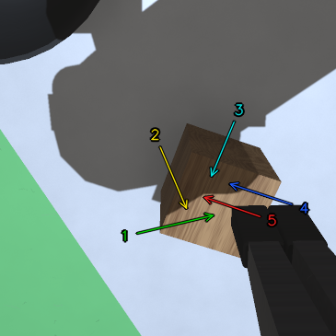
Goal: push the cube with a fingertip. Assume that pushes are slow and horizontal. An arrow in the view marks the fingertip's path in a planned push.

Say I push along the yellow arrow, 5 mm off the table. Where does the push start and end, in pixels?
From (160, 147) to (186, 208)

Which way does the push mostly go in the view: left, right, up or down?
down

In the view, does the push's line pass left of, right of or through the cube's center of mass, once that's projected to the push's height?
Left of it

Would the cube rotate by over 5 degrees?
Yes.
